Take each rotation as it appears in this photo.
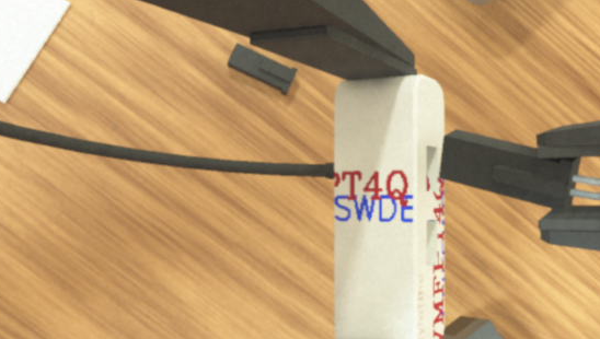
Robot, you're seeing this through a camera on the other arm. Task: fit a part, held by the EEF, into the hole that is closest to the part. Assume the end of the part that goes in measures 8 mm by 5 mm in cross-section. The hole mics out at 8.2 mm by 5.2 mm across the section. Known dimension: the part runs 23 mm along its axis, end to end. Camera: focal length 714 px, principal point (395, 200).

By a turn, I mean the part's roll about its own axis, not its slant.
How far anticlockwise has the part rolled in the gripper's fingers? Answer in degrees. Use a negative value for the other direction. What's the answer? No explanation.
8
